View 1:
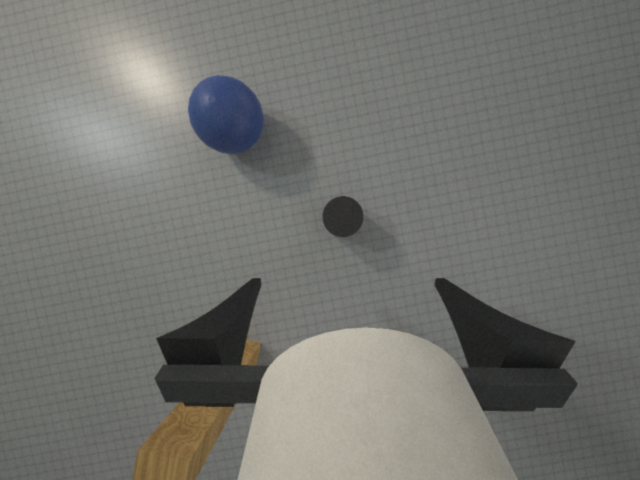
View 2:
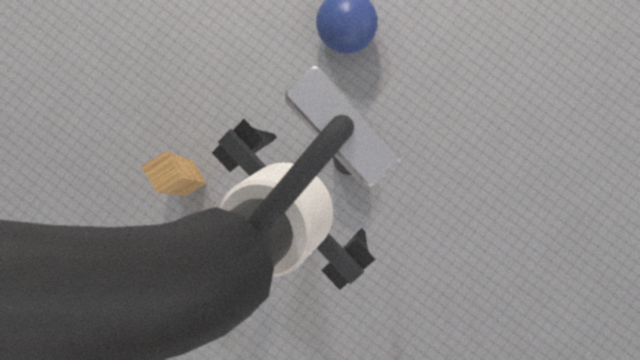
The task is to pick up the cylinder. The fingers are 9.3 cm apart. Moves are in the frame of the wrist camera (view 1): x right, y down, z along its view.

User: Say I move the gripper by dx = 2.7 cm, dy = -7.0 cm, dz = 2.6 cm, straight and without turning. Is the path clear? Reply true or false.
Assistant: true

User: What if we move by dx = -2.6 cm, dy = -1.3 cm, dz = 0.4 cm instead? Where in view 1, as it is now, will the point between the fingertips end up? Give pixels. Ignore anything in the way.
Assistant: (298, 256)

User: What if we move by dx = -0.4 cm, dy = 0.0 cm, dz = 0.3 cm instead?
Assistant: (339, 280)

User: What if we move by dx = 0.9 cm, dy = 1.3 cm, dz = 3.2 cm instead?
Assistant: (355, 292)

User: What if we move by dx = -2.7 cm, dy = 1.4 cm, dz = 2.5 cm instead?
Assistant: (299, 297)
